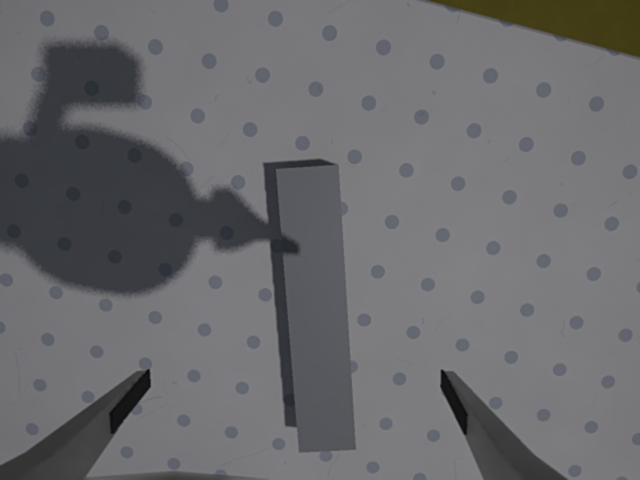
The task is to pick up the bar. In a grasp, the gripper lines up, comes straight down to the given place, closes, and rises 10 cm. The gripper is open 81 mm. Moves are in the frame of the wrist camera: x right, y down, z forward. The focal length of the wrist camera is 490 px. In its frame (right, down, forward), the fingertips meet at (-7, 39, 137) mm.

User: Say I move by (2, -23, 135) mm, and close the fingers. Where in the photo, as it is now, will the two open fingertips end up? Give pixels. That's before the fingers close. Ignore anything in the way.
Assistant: (237, 267) and (383, 267)

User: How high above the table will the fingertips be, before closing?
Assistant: 21 mm

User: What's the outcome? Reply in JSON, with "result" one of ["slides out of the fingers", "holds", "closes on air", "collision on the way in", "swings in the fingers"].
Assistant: {"result": "holds"}

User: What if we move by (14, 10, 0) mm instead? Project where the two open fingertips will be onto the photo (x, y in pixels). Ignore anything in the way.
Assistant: (200, 412) and (490, 413)

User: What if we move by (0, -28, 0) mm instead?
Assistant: (150, 279) and (440, 278)

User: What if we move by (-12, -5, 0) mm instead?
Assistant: (107, 360) and (396, 360)

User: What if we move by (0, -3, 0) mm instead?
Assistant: (150, 366) and (440, 366)

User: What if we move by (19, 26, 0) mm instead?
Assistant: (217, 469) and (507, 471)

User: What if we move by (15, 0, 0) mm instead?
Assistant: (204, 379) and (495, 379)
